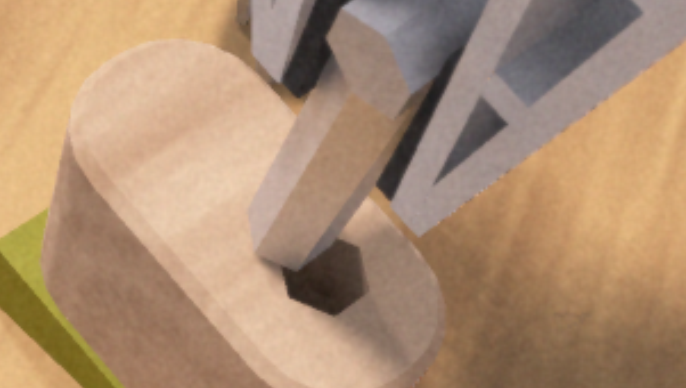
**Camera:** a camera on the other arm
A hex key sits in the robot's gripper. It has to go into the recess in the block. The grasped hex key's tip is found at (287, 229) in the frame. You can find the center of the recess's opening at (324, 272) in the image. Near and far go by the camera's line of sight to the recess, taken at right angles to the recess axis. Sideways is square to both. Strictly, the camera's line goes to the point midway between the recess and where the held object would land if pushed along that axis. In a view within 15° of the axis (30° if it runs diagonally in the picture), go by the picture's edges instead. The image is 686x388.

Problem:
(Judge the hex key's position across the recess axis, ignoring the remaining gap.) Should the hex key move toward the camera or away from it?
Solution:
toward
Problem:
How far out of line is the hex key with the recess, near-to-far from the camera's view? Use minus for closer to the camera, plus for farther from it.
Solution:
+1.8 mm
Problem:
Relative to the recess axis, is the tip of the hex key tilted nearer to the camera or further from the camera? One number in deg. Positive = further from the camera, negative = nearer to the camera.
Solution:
11
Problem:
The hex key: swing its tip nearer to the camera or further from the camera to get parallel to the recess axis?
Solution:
nearer
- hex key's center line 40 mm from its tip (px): (404, 48)
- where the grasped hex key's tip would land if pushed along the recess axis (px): (285, 233)
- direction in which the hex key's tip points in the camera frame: [-0.12, 0.15, 0.98]
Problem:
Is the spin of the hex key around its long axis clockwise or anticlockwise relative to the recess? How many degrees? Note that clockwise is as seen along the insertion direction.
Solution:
0 degrees
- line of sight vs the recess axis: 33 degrees
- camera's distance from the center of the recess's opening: 15.6 cm
